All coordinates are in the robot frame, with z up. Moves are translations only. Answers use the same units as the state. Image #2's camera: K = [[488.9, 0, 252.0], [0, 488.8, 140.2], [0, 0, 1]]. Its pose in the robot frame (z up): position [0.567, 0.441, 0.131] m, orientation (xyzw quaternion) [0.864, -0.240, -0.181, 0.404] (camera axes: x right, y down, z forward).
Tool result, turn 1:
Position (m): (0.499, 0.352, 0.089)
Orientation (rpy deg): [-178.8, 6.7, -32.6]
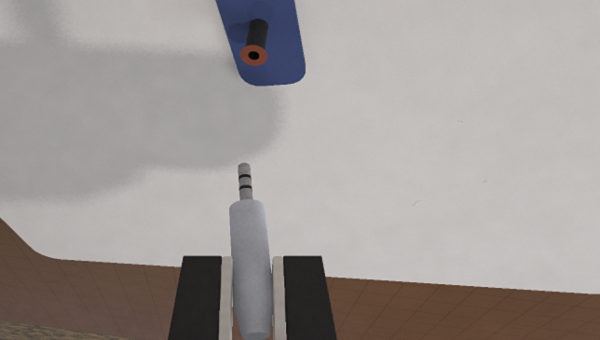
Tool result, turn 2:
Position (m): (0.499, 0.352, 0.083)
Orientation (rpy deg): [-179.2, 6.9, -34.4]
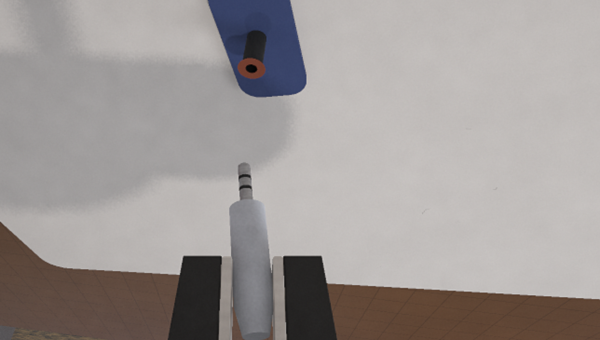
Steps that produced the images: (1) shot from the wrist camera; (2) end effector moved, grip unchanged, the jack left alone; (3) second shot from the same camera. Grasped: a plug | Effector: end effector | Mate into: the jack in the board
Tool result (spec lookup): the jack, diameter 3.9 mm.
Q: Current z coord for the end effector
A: 0.083 m
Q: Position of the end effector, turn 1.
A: (0.499, 0.352, 0.089)
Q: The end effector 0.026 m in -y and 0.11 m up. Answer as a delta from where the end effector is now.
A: (0.000, -0.026, 0.110)
